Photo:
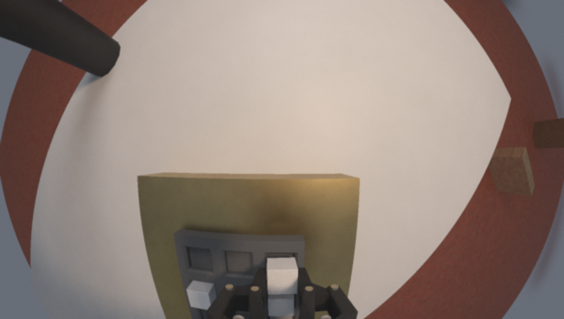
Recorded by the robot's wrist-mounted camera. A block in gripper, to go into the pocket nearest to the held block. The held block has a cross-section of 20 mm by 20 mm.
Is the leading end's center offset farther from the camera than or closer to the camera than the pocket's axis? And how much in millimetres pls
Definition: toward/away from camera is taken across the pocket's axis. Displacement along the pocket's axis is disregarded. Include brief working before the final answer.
Leading end at (281, 269), pocket at (281, 266)
Gap along the axis ≈ 5.9 mm
Pushed straight in, it lands at (281, 265)
Its miss has a component of 1.0 px closer to the camera
Scale that way ≈ 1.06 px/mm
Offset = 1.0 / 1.06 = 0.9 mm
Answer: 0.9 mm closer

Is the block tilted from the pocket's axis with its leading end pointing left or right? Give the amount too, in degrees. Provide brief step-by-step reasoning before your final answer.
Leading end at (281, 269)
20 mm back along its center line: (282, 282)
If it were straight, that would be at (280, 284)
The difference has a component of 1.6 px right
At about 1.52 px/mm, that's 1.6 / 1.52 = 1.1 mm
Its tail end leans asin(1.1 / 20) = 3° that way, so its leading end points left
Answer: 3° left

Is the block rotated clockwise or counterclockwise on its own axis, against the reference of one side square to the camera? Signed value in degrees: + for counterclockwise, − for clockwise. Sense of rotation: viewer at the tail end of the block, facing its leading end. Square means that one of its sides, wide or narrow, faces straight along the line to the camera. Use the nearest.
-5

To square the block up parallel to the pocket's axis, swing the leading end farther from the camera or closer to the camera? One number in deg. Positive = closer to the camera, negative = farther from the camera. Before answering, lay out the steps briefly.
If it were straight, the block would be seen about 31° from end-on
It's seen about 28° from end-on
Its tail end leans 31 - 28 = 3° closer to the camera, so its leading end points farther from the camera
Answer: 3

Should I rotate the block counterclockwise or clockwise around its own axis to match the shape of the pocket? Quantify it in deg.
0°

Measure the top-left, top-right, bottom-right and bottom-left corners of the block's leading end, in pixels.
(267, 257), (294, 257), (294, 279), (267, 280)

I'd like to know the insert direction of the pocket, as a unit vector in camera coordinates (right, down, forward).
[0.00, 0.00, 1.00]

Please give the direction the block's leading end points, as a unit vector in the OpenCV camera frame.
[-0.05, 0.07, 1.00]

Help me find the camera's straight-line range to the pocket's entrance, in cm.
16.4 cm
